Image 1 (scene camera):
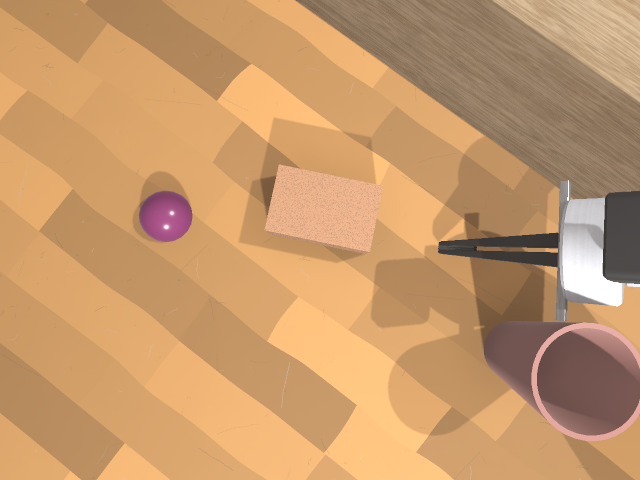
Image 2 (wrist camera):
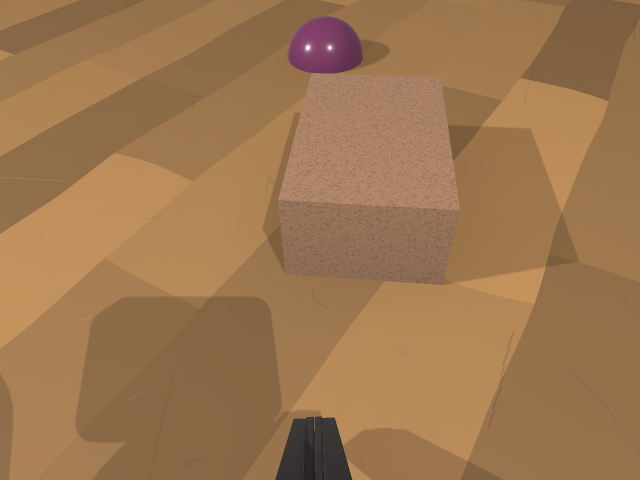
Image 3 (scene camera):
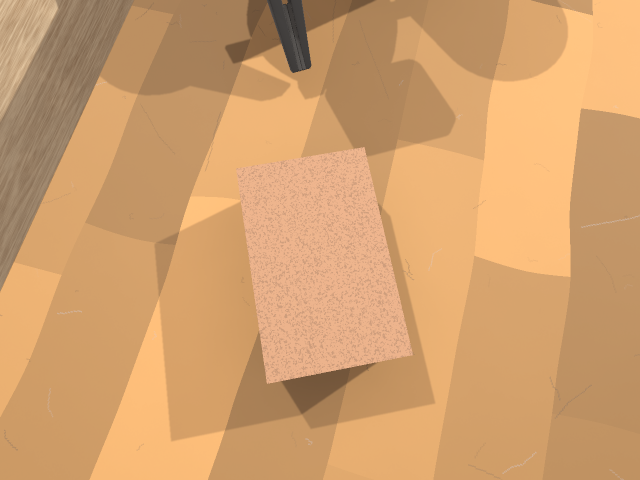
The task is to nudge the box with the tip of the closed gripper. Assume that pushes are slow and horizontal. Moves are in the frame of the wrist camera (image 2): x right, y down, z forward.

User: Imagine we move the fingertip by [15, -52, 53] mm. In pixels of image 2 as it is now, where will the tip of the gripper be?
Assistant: [356, 236]

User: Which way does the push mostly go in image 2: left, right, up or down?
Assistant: up

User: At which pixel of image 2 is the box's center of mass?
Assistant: [369, 167]

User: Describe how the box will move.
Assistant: It slides along with almost no turn.

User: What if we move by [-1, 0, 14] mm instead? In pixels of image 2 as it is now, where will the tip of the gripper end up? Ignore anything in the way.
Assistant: [310, 412]

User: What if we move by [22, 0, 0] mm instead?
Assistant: [397, 429]

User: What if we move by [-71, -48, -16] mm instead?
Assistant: [7, 251]
